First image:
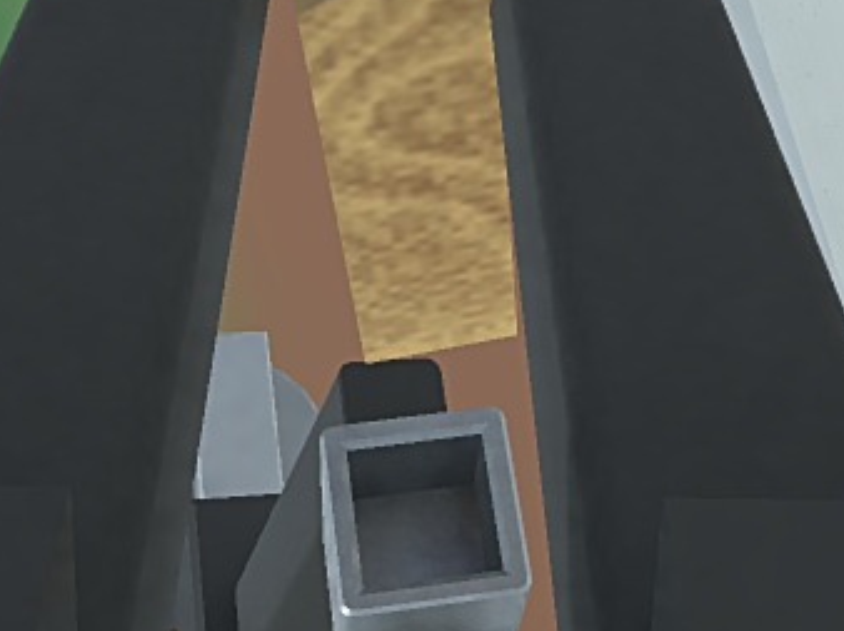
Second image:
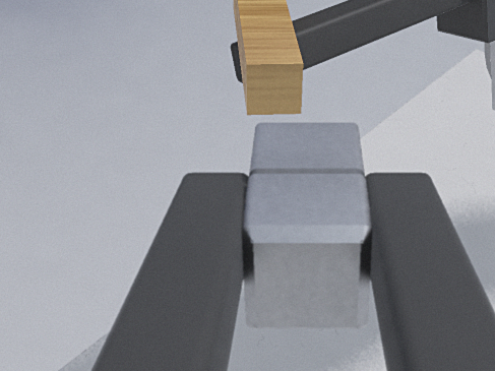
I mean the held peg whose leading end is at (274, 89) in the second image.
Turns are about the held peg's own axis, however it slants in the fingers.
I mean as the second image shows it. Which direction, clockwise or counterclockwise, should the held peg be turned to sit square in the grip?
Counterclockwise
